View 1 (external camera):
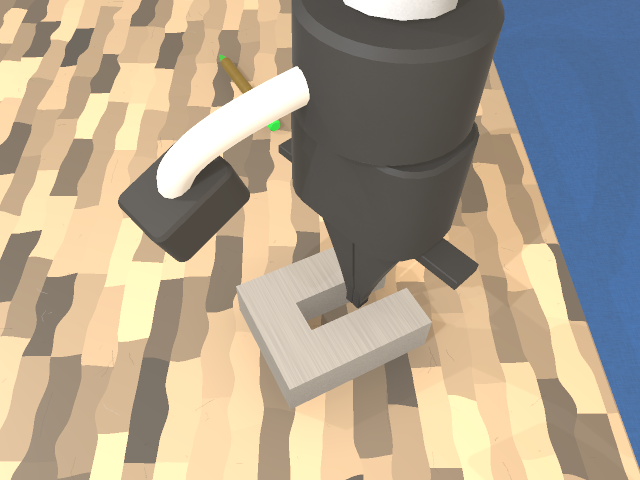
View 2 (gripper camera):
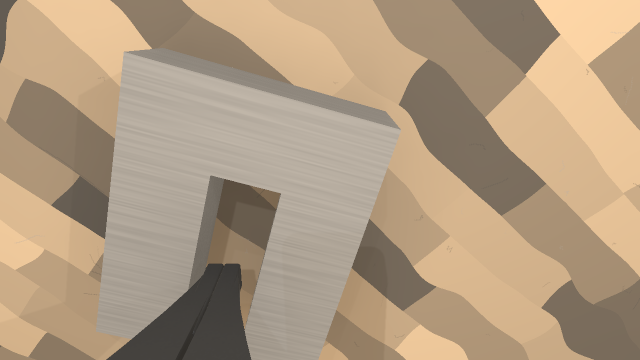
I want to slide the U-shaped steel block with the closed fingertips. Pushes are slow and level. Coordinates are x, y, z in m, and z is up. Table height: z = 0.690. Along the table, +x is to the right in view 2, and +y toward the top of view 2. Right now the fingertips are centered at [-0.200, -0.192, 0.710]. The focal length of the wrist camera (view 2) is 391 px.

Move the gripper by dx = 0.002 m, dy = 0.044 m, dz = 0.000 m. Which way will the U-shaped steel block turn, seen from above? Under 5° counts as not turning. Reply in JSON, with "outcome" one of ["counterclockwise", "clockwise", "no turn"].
{"outcome": "no turn"}

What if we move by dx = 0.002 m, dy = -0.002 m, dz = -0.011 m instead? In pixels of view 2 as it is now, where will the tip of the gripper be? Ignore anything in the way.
[238, 262]

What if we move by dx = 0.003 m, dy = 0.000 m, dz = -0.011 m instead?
[240, 257]

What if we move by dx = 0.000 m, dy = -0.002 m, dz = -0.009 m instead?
[231, 263]
